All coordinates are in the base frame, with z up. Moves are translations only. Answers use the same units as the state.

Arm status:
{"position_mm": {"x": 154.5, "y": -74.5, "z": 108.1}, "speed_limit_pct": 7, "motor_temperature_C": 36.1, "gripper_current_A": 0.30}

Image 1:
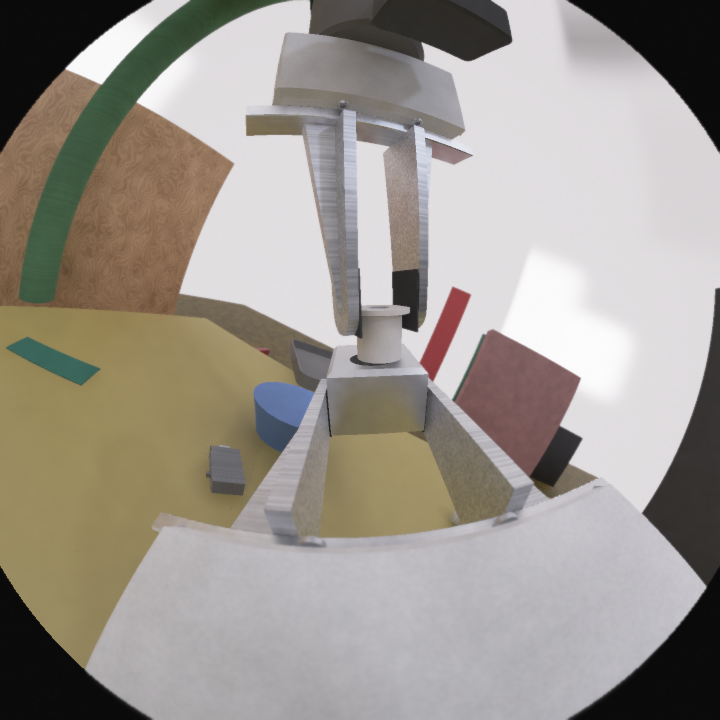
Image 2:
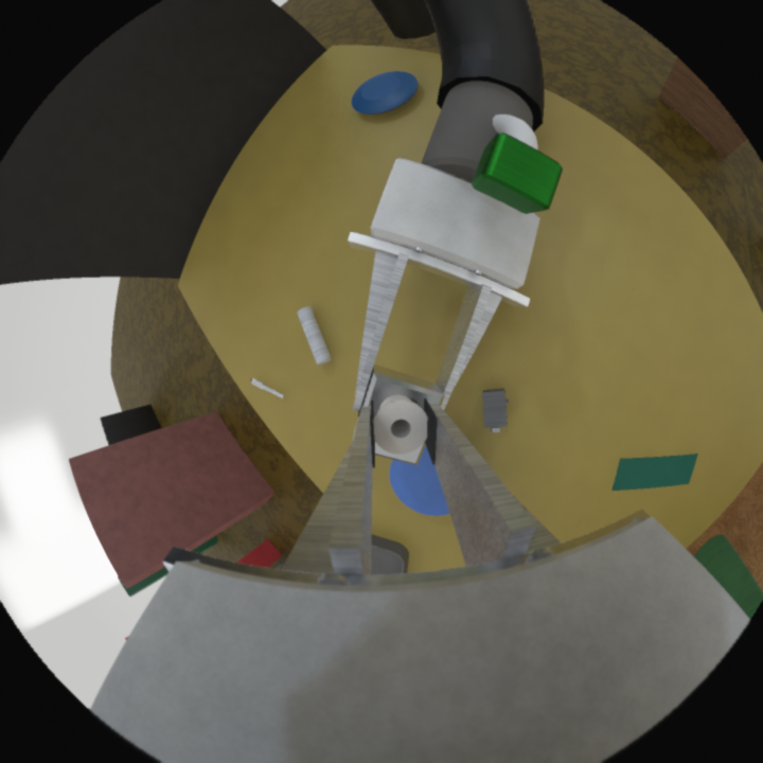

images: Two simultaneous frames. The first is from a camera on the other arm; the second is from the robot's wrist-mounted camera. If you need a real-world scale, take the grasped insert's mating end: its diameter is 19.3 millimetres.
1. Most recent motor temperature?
36.1 C
